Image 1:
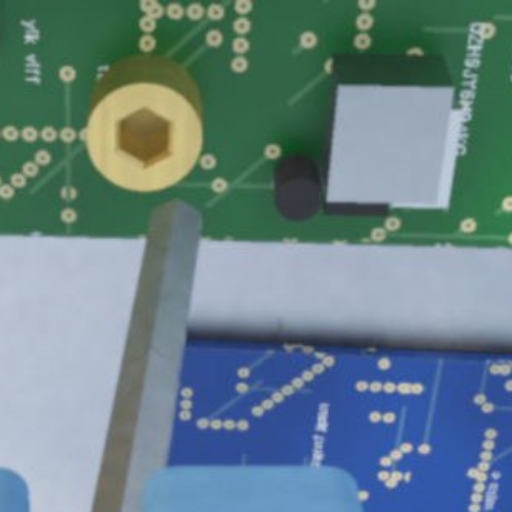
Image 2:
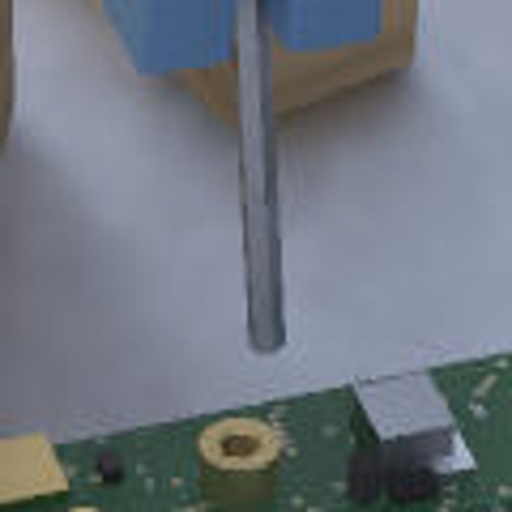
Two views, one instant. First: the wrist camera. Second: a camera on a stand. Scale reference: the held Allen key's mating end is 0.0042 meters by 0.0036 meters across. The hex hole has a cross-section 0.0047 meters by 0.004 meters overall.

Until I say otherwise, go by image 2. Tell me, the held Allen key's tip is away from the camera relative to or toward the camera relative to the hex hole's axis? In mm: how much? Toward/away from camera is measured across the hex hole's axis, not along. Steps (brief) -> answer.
Image 2: leading end at [267, 345], hex hole at [240, 443]
Image 1: leading end at [176, 222], hex hole at [144, 138]
Let g be the gap along the axis, d the offset away from image 2's camera, and s the offset to the right in image 2
s ≈ 2.7 mm
In image 2 it looks 11.0 mm out along the axis: 0.78 g + 0.63 d = 11.0
In image 1 it looks 6.0 mm out along the axis: 0.42 g - 0.87 d + 0.27 s = 6.0
Solving: g = 13.7 mm, d = 0.5 mm
=> Away, 0.5 mm
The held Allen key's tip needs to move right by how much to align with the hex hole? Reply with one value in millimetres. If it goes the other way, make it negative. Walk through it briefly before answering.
Leading end at [267, 345], hex hole at [240, 443]
Gap along the axis ≈ 13.7 mm
Pushed straight in, it lands at [263, 441]
Its miss has a component of 23.8 px right
Scale that way ≈ 8.78 px/mm
Offset = 23.8 / 8.78 = 2.7 mm
=> -2.7
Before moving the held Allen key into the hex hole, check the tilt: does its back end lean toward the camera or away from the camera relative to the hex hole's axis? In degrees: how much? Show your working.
Leading end at [267, 345]
30 mm back along its center line: [255, 124]
If it were straight, that would be at [275, 120]
The difference has a component of 3.3 px toward the camera
At about 5.53 px/mm, that's 3.3 / 5.53 = 0.6 mm
Its back end leans asin(0.6 / 30) = 1° that way, so its leading end points away from the camera
=> Toward, 1°
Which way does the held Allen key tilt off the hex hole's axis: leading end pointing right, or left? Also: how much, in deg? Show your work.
Leading end at [267, 345]
30 mm back along its center line: [255, 124]
If it were straight, that would be at [275, 120]
The difference has a component of 19.8 px left
At about 9.36 px/mm, that's 19.8 / 9.36 = 2.1 mm
Its back end leans asin(2.1 / 30) = 4° that way, so its leading end points right
=> Right, 4°
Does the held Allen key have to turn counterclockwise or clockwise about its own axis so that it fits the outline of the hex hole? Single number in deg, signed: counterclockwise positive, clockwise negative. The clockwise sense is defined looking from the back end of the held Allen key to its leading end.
0
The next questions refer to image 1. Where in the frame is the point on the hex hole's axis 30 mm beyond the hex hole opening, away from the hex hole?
[133, 332]
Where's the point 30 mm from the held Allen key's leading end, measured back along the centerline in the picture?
[135, 456]
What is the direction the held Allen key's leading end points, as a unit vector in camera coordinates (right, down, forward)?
[0.13, -0.60, 0.79]
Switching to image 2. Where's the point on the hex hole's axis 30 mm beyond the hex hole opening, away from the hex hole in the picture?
[247, 228]
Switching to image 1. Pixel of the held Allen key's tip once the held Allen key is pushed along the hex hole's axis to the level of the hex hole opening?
[177, 143]
